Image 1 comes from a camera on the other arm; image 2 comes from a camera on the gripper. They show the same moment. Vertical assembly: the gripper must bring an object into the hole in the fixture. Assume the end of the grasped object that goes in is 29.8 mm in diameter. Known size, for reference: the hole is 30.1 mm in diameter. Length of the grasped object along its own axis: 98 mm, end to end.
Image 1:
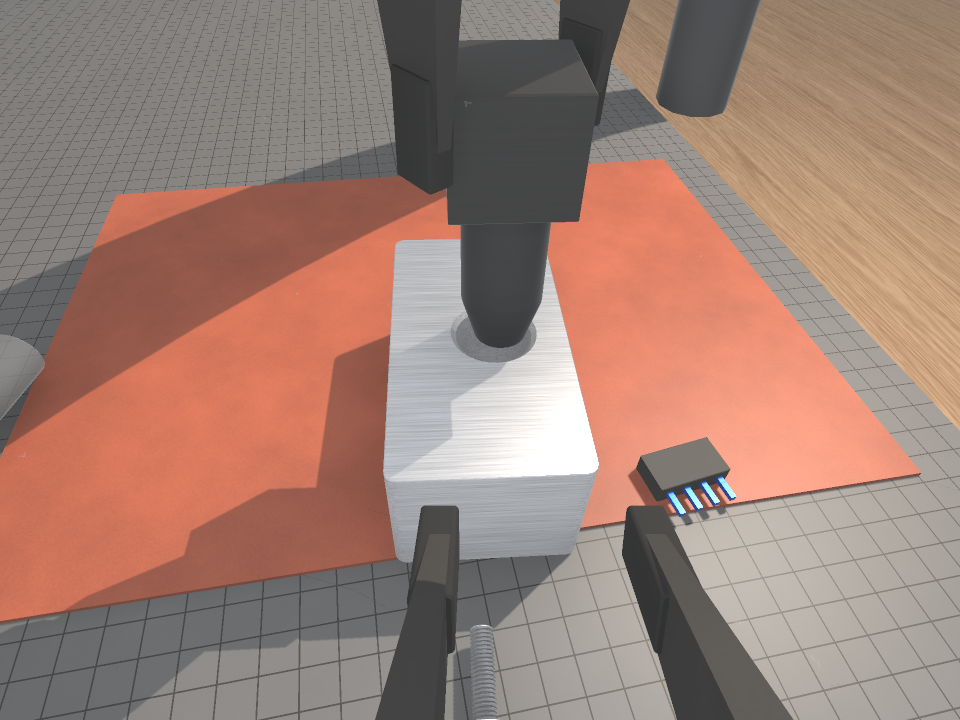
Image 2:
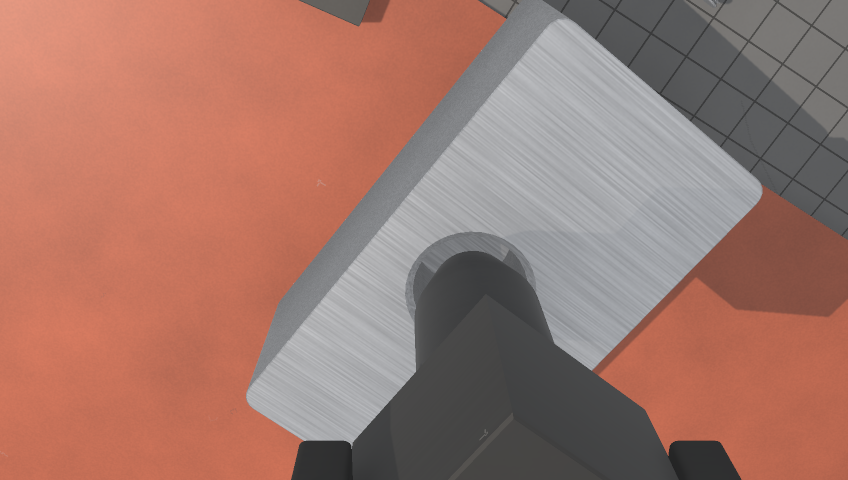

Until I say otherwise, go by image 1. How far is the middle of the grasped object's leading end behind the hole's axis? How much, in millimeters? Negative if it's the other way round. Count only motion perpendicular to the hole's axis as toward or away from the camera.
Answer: -2.1
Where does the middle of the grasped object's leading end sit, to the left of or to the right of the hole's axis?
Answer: Right
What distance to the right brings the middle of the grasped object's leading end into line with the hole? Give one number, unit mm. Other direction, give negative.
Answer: -2.3
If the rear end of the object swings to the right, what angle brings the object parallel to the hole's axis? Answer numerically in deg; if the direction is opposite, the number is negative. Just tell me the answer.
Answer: 1
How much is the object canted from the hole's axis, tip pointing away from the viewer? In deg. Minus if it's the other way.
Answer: 1
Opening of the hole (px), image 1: (493, 331)
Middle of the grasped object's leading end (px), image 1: (499, 329)
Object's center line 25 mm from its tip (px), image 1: (502, 279)
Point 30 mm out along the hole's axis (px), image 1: (497, 270)
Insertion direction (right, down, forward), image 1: [-0.03, 0.70, 0.72]
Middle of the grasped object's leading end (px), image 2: (471, 287)
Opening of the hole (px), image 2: (470, 292)
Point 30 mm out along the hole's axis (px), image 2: (478, 349)
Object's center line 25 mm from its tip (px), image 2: (480, 333)
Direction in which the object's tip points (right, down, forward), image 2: [-0.03, -0.37, 0.93]
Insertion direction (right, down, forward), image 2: [-0.01, -0.37, 0.93]
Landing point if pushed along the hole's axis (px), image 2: (470, 282)
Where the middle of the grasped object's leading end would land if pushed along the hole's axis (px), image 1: (499, 335)
